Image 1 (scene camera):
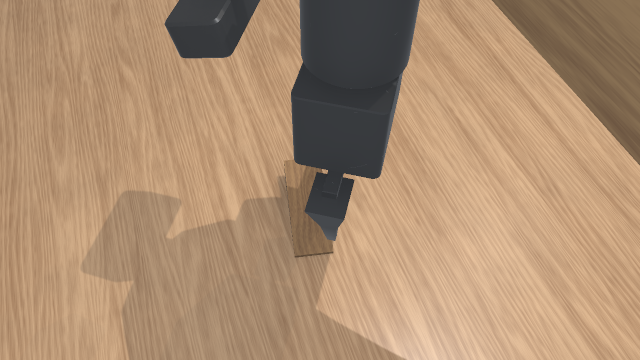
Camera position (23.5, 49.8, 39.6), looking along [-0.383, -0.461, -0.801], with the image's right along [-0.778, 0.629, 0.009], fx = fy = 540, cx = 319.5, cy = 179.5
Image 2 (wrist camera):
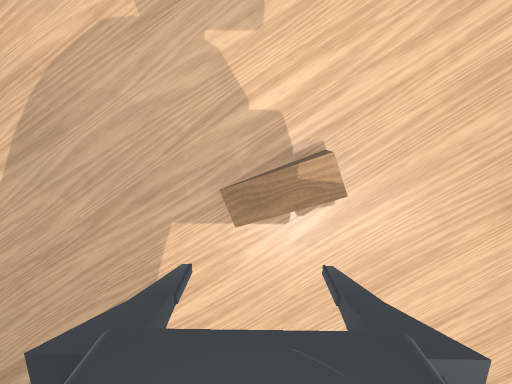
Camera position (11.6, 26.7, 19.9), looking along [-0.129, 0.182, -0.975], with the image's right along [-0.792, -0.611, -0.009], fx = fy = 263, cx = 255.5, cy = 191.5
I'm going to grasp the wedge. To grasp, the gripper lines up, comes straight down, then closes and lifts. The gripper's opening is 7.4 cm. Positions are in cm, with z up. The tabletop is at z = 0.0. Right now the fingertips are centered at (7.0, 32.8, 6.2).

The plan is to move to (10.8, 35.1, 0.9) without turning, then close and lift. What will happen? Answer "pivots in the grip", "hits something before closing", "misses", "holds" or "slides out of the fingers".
misses
